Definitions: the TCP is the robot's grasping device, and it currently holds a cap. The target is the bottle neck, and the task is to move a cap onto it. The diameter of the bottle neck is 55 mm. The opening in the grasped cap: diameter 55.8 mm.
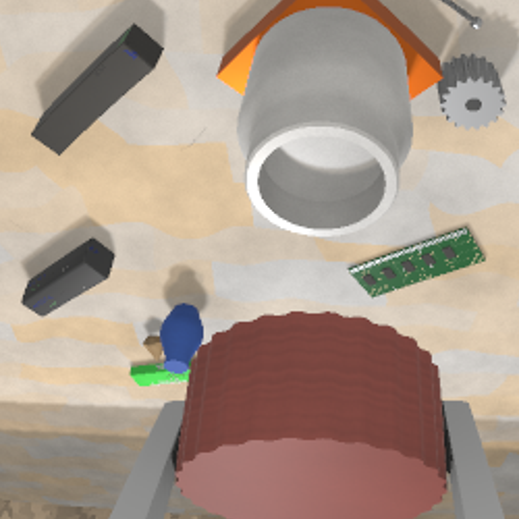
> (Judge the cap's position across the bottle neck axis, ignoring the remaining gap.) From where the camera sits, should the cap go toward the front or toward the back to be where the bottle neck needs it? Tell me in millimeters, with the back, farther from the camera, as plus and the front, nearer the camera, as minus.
+15.9 mm
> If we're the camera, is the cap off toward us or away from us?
toward us
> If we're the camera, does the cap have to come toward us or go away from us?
away from us
